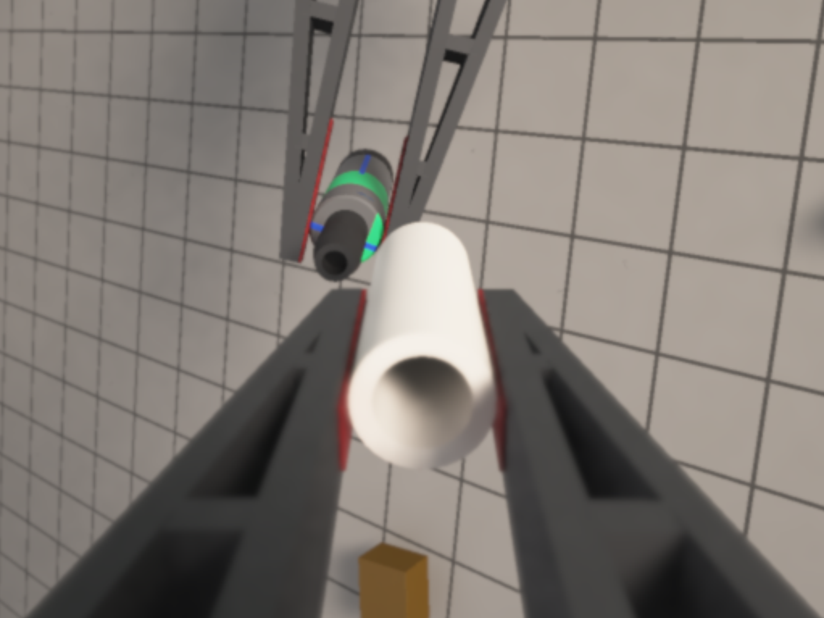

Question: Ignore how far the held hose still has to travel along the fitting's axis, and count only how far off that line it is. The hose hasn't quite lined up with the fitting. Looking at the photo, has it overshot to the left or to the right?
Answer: It has overshot to the right.
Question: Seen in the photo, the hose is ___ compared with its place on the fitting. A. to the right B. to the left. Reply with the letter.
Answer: A
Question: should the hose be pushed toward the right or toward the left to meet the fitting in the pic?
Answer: toward the left
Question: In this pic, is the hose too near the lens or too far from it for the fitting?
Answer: Too near
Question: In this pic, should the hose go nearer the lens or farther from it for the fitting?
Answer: Farther
